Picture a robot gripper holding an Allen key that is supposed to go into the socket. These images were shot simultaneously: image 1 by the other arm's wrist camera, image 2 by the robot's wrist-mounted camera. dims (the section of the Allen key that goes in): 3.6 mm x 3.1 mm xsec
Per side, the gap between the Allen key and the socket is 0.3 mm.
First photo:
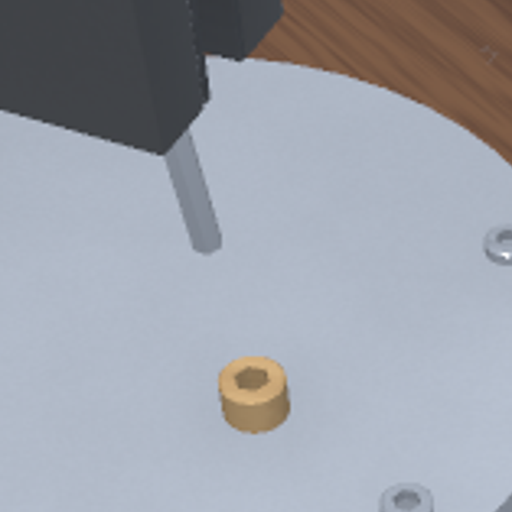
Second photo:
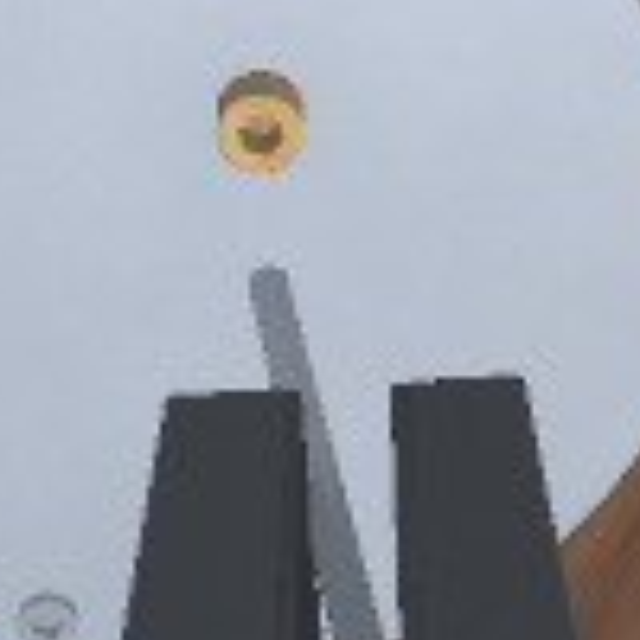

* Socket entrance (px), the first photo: [251, 377]
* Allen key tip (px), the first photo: [208, 244]
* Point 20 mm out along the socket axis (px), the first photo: [231, 248]
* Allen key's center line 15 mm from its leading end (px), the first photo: [177, 146]
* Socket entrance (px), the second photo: [260, 137]
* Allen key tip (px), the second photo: [267, 280]
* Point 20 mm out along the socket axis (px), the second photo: [260, 253]
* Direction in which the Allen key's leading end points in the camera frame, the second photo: [-0.23, -0.51, 0.83]
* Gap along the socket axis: 20 mm
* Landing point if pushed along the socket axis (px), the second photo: [267, 163]
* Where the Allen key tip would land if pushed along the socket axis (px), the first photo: [229, 373]
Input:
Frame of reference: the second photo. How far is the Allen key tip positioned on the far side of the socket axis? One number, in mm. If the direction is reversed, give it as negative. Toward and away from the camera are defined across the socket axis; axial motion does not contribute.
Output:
3
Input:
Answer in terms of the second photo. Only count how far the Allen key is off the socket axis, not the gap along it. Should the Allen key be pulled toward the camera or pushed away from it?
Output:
pulled
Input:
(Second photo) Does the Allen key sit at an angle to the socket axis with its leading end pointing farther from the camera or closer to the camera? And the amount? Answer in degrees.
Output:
Closer, 0.7°
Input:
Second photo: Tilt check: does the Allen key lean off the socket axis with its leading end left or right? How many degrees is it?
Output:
Left, 7.8°
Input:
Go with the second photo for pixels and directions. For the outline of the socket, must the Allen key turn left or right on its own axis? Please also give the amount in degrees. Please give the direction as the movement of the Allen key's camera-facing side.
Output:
Hard to tell from this view: probably between 25.0° left and 5.0° right. I'd look again from closer, or from another side.
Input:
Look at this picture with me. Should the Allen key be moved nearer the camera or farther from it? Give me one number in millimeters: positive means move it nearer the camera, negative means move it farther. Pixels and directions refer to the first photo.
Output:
+1 mm
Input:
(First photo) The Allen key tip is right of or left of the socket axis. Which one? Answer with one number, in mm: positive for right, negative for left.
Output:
-2
